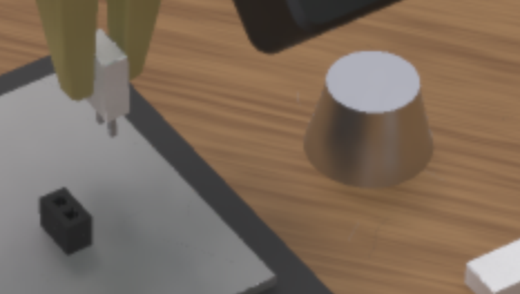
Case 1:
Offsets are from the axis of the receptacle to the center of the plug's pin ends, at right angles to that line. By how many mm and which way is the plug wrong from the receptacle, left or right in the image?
9.7 mm right
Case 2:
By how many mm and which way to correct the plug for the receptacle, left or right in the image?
9.7 mm left
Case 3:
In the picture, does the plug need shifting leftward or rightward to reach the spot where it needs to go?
It needs shifting leftward.
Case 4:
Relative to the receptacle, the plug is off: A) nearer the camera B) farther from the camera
B
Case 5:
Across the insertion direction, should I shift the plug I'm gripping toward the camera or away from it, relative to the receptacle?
I should shift it toward the camera.
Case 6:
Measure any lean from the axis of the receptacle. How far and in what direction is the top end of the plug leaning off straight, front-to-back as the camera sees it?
3° toward the camera
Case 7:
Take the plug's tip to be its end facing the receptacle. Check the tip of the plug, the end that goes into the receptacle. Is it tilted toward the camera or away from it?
Away from it
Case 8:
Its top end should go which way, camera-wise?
Away from the camera.
